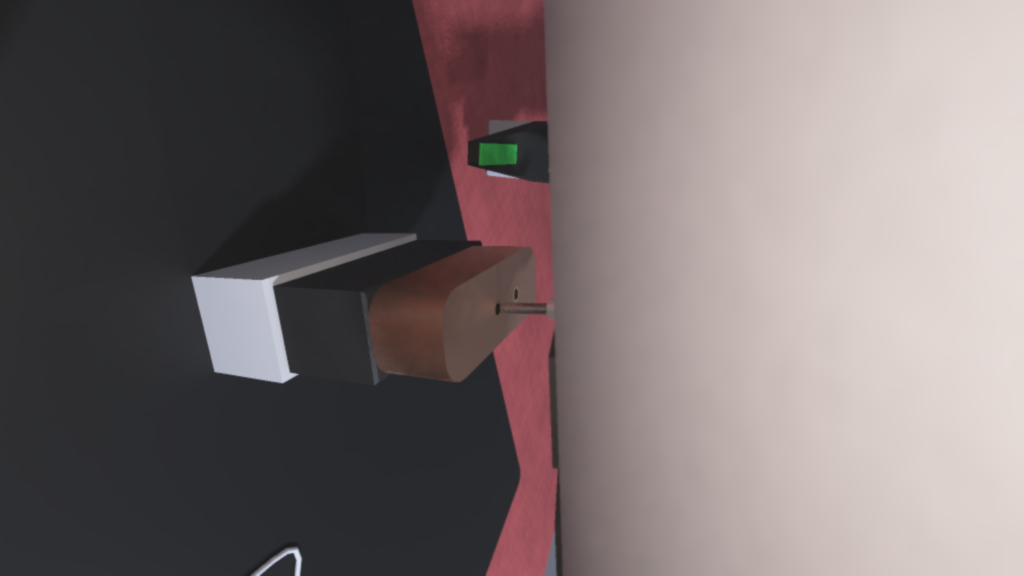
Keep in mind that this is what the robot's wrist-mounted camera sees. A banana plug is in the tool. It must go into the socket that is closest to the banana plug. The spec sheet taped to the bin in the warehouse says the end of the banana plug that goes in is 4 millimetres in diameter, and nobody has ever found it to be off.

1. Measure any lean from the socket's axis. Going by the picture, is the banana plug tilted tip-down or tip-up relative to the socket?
tip-down
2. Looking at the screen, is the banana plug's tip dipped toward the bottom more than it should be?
Yes
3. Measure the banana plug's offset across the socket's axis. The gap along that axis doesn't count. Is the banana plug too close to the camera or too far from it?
Too far
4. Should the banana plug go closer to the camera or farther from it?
Closer
